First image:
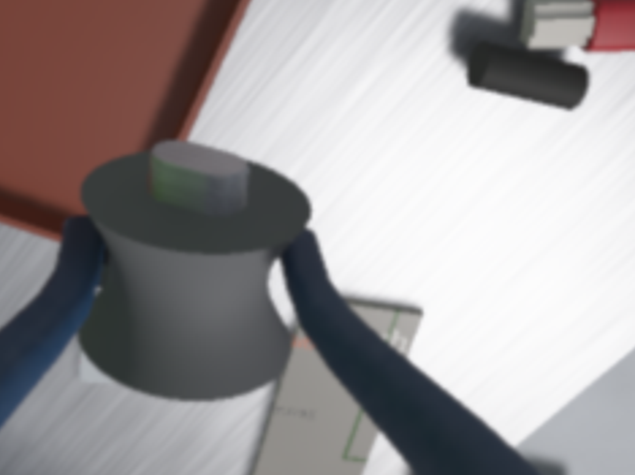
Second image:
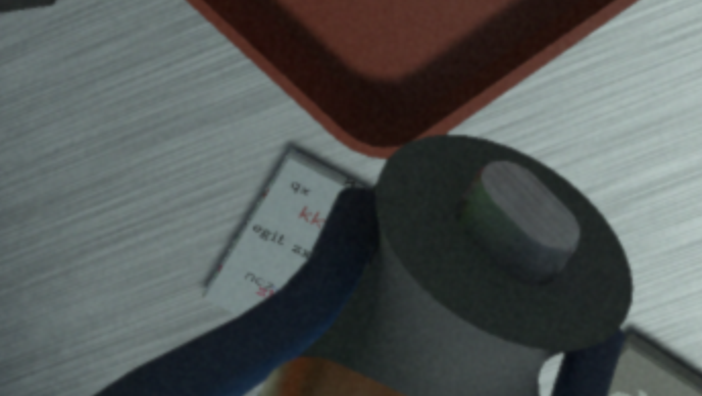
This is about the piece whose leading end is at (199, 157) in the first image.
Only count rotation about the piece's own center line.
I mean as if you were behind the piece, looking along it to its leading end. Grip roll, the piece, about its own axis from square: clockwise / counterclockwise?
counterclockwise
